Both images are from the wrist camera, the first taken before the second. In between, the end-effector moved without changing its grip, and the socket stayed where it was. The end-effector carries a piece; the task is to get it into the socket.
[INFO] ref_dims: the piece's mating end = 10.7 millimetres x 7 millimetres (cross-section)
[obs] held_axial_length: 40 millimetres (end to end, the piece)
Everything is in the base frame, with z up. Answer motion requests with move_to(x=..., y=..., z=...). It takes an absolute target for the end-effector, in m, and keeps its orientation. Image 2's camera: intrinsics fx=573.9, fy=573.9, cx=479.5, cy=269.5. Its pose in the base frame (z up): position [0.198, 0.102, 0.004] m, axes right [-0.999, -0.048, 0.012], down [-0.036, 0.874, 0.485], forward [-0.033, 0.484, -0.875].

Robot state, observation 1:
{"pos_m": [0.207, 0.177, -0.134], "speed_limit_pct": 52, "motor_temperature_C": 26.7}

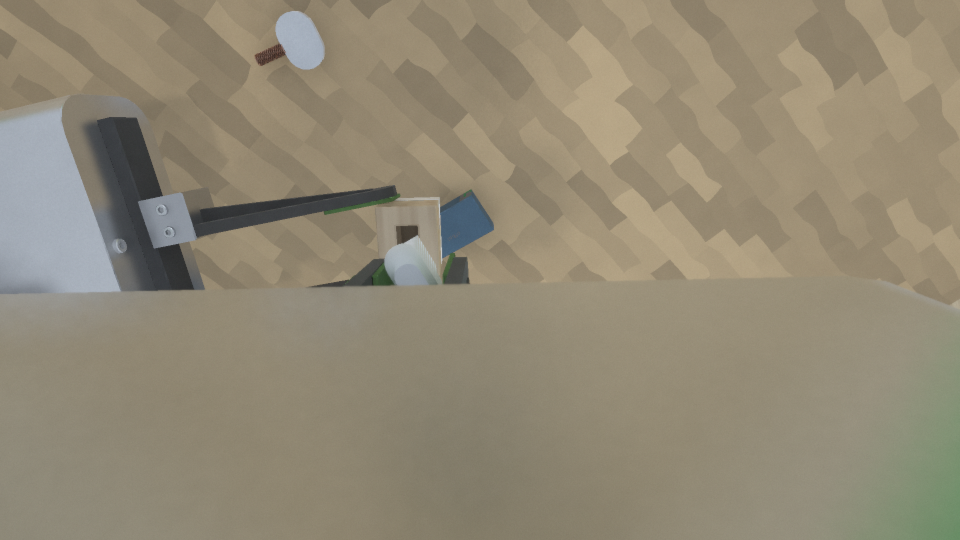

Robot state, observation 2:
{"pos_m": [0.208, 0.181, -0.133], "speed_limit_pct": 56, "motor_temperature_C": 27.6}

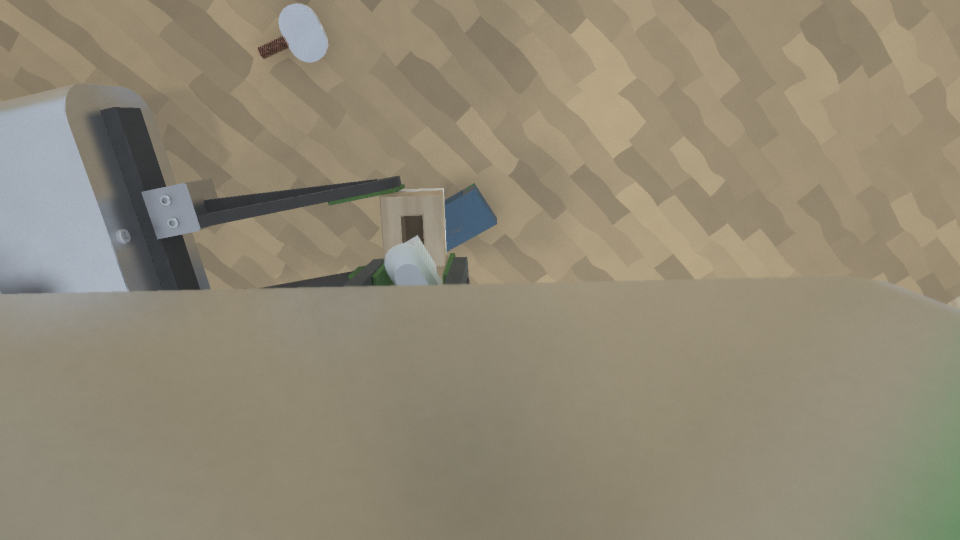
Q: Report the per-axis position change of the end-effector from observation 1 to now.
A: [0.001, 0.004, 0.001]
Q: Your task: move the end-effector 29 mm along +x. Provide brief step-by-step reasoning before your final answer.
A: Now at [0.208, 0.181, -0.133]
Move by [0.029, 0.000, 0.000]
x: 0.208 + 0.029 = 0.237
y: 0.181 + 0.000 = 0.181
z: -0.133 + 0.000 = -0.133
Answer: move_to(x=0.237, y=0.181, z=-0.133)
